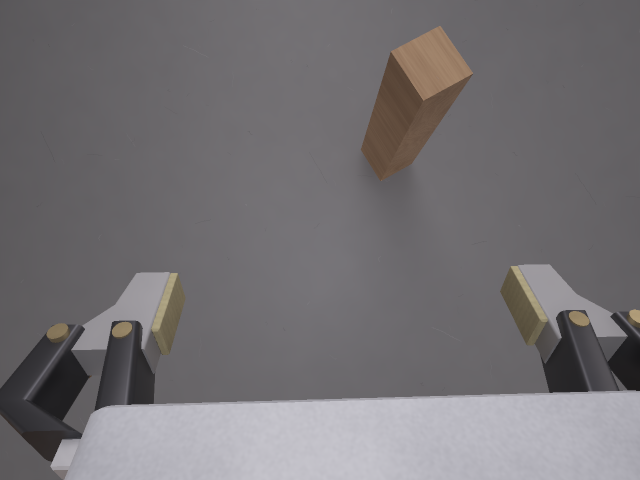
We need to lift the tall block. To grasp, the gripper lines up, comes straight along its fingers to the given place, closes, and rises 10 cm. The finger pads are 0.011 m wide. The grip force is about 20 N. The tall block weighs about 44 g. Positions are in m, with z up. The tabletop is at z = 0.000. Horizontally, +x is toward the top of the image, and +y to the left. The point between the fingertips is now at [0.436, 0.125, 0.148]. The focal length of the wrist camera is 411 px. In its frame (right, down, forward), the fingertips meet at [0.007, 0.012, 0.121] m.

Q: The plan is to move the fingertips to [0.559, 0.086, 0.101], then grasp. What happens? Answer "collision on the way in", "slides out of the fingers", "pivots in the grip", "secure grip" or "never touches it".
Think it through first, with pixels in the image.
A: Open fingertips: [315, 22] and [520, 21]
Their height above the table: 0.101 m
Way in: clear.
The fingers overlap it by 0.020 m from their tips.
They meet a corner or a slope.
That's too steep for friction to hold.
Answer: slides out of the fingers
